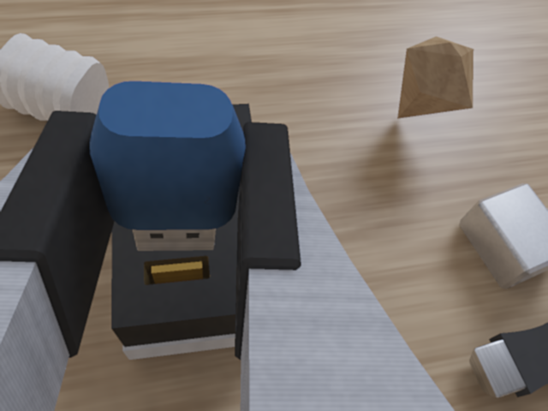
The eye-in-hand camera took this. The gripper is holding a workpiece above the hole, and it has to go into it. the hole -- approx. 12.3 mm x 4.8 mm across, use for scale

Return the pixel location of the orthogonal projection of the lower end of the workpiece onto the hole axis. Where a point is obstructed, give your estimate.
(169, 232)
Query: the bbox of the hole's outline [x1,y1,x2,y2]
[143, 255, 210, 285]
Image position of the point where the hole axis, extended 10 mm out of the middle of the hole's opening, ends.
(172, 249)
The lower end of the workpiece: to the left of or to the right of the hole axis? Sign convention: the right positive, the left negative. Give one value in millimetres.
1
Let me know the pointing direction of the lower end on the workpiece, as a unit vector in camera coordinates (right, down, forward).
[-0.14, 0.48, 0.87]
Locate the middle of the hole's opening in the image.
(176, 270)
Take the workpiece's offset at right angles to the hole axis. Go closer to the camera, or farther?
Farther.
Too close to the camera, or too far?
Too close.
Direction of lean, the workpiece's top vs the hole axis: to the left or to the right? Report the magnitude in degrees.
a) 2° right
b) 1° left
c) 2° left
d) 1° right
a
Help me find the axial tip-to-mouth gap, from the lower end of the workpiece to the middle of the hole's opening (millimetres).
17 mm
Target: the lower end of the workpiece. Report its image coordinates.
(176, 238)
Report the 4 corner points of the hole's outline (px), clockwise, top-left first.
(143, 261), (208, 255), (210, 278), (144, 285)
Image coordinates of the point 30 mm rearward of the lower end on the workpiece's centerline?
(168, 121)
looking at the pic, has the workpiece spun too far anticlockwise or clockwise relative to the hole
clockwise
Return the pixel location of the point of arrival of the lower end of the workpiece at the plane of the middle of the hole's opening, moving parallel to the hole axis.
(182, 275)
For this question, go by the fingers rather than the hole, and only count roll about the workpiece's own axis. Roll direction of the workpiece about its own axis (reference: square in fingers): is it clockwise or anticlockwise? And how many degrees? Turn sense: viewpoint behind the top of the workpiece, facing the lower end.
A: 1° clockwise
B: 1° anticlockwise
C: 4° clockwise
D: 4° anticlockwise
D
